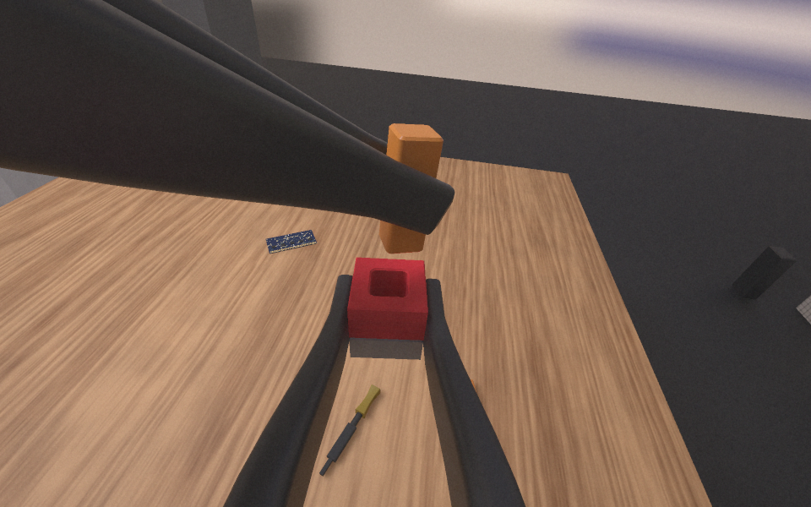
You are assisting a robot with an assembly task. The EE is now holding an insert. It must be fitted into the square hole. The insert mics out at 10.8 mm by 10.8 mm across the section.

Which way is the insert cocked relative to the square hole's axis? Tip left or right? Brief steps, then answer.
Tip at (400, 243)
30 mm back along its center line: (415, 138)
If it were straight, that would be at (407, 140)
The difference has a component of 7.4 px right
At about 4.27 px/mm, that's 7.4 / 4.27 = 1.7 mm
Its tail end leans asin(1.7 / 30) = 3° that way, so its tip points left
Answer: Left

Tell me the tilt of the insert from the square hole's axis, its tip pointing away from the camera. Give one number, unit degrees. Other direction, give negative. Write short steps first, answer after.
If it were straight, the insert would be seen about 53° from end-on
It's seen about 56° from end-on
Its tail end leans 56 - 53 = 3° farther from the camera, so its tip points closer to the camera
Answer: -3

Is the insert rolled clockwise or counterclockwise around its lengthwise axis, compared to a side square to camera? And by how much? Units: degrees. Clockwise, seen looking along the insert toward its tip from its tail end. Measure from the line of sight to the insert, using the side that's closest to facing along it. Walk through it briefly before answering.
Across its tip, its midline runs from (384, 244) to (416, 242)
Square to the camera, that would run from (383, 240) to (417, 245)
So it's rolled about 20° counterclockwise
Answer: 20° counterclockwise

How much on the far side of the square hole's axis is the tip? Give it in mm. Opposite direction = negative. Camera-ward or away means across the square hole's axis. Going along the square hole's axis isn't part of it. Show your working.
Tip at (400, 243), square hole at (389, 281)
Gap along the axis ≈ 12.7 mm
Pushed straight in, it lands at (398, 275)
Its miss has a component of 6.6 px farther from the camera
Scale that way ≈ 2.25 px/mm
Offset = 6.6 / 2.25 = 2.9 mm
Answer: 2.9

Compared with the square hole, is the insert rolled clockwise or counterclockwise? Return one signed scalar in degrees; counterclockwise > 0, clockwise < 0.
16

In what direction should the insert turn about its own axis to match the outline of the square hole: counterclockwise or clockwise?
Clockwise

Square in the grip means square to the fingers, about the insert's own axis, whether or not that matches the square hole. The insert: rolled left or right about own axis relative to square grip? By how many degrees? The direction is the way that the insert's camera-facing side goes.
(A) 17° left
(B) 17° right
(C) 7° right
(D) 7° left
D

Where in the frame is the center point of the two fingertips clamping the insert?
(427, 196)

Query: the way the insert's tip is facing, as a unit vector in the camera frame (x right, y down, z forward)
[-0.12, 0.81, 0.58]

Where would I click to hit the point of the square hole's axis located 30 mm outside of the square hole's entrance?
(393, 194)

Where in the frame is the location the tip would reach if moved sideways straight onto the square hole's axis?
(390, 248)

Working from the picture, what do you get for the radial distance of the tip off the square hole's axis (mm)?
3.9
